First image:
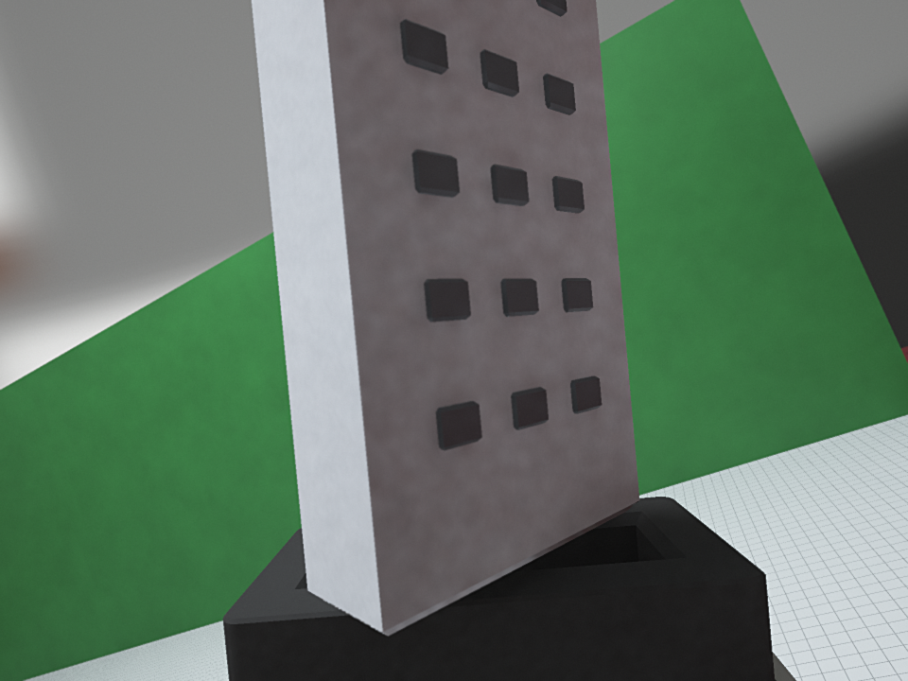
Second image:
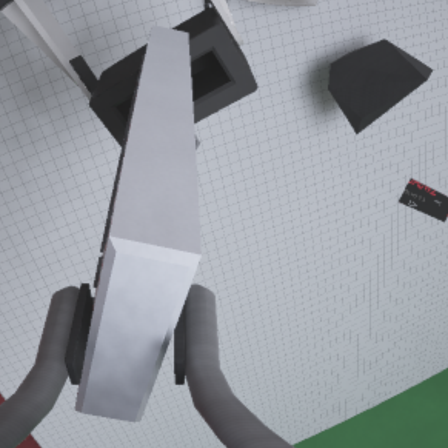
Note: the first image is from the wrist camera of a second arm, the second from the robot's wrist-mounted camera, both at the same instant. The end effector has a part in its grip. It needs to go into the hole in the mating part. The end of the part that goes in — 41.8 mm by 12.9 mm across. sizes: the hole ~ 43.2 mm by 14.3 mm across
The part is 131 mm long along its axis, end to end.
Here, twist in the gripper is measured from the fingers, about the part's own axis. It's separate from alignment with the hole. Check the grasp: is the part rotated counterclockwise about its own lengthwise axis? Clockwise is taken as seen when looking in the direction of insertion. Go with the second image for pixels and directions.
No
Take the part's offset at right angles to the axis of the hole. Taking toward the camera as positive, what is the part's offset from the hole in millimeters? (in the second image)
6.2 mm
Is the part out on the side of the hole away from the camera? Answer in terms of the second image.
No
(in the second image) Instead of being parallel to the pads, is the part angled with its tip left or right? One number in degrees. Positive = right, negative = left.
0
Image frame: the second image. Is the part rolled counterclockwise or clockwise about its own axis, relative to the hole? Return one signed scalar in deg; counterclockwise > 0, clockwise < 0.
+44
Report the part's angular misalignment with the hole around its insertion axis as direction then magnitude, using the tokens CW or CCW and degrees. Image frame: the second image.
CCW 44
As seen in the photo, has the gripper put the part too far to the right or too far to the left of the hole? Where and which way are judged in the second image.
It has put it too far to the left.
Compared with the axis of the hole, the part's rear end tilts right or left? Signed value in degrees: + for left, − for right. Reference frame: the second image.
0
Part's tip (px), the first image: (498, 550)
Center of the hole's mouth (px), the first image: (486, 546)
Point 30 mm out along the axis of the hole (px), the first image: (465, 319)
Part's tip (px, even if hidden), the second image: (156, 80)
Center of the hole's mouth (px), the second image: (172, 94)
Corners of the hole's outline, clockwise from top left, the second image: (115, 108), (212, 51), (231, 82), (135, 135)
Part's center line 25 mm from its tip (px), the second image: (153, 104)
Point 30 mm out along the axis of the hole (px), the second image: (171, 125)
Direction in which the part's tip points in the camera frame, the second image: [0.03, -0.66, 0.75]
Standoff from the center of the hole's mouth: 2.6 mm
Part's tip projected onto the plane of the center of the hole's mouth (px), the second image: (157, 78)
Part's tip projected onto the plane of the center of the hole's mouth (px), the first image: (500, 572)
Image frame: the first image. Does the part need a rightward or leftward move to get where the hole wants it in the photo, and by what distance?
Leftward, 1.4 mm
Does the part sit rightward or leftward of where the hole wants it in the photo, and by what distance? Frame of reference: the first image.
Rightward, 1.4 mm
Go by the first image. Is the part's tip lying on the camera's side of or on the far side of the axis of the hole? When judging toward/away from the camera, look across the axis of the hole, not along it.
Camera's side
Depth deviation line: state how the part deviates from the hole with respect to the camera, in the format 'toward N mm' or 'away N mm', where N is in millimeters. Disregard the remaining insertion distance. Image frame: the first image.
toward 8.6 mm
